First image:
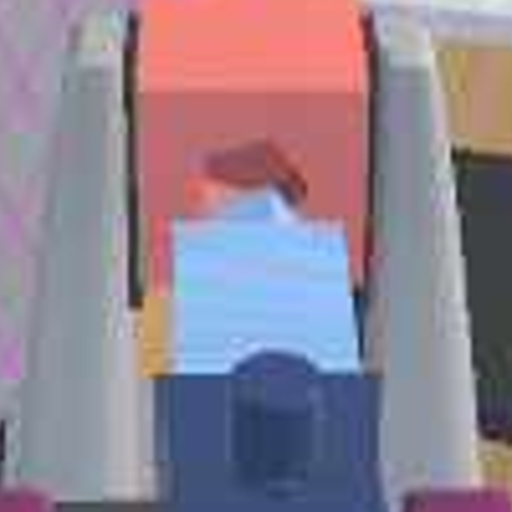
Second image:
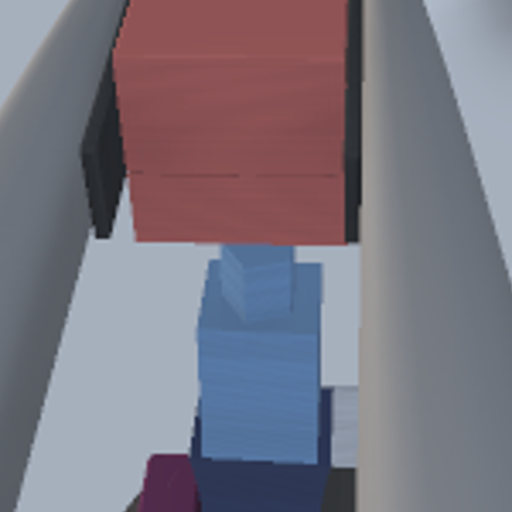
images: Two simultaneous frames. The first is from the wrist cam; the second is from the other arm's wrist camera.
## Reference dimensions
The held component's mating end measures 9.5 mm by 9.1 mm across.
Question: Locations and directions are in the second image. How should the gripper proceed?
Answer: Tilt the held component's rear end 2.1 degrees right and 3.2 degrees away from the camera, pivoting on its tip. Move the held component 1 mm left and 4 mm toward the camera. Then guide it straight in.
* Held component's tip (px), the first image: [253, 228]
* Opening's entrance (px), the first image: [251, 189]
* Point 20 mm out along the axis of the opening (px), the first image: [254, 297]
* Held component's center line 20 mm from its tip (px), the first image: [262, 360]
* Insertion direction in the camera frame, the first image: [0.00, -0.59, 0.81]
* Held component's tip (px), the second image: [260, 243]
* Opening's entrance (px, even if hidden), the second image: [251, 172]
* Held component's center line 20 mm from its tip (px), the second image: [262, 365]
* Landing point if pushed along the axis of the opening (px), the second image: [254, 149]
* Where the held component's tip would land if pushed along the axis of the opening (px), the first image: [251, 153]
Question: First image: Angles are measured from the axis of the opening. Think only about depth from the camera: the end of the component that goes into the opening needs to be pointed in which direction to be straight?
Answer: Away from the camera
